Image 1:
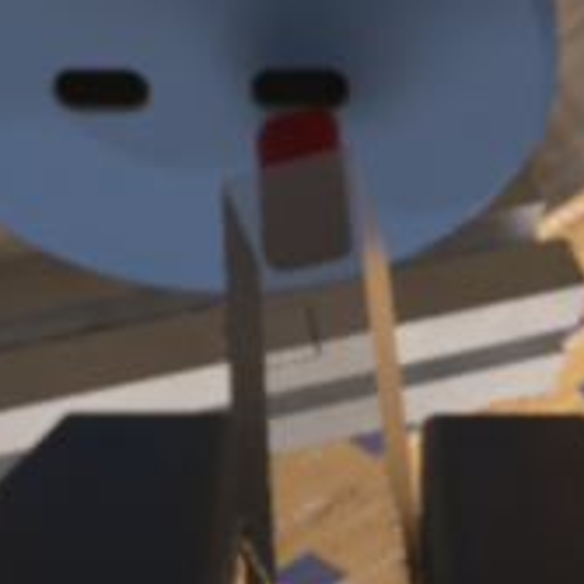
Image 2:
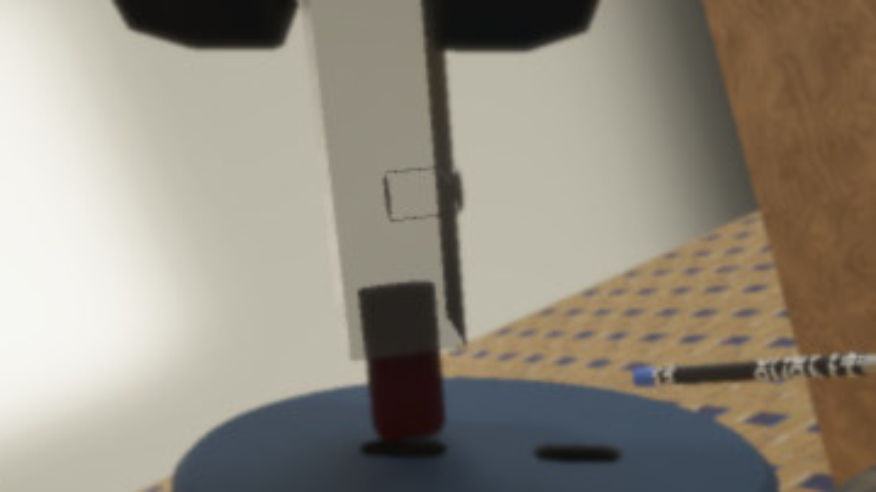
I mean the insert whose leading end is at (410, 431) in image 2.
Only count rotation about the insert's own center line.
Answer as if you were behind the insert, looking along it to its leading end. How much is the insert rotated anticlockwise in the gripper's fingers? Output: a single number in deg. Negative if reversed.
15
